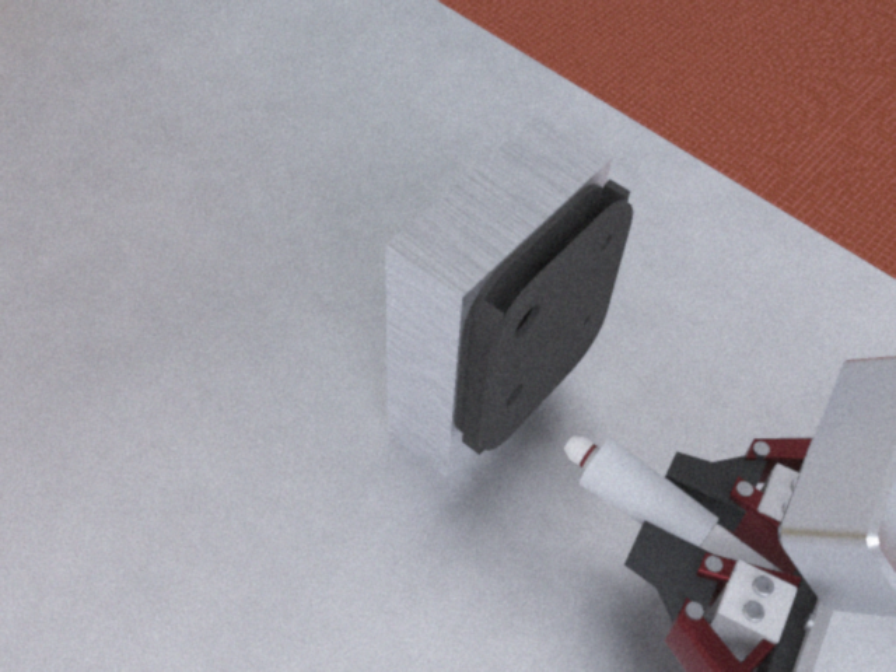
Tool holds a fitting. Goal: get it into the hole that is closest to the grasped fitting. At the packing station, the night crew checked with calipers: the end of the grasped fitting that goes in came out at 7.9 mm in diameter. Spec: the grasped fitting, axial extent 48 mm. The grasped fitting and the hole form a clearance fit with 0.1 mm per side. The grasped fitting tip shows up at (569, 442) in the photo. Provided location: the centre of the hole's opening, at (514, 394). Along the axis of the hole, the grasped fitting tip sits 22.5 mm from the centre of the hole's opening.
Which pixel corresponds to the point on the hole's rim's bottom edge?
(507, 405)
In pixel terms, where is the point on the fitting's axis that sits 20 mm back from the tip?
(624, 481)
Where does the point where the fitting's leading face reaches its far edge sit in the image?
(570, 443)
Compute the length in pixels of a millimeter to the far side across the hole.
0.9
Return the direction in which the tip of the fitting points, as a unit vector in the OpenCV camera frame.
[-0.78, -0.54, 0.31]
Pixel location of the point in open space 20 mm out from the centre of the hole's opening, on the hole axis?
(567, 432)
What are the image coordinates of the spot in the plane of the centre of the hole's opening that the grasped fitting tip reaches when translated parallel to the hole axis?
(510, 400)
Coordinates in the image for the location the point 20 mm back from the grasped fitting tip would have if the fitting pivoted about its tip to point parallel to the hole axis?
(624, 481)
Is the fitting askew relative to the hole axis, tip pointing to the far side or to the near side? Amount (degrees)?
2 degrees to the near side
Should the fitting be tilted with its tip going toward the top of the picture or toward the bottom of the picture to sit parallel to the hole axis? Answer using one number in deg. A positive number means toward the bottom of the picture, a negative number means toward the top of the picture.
-1
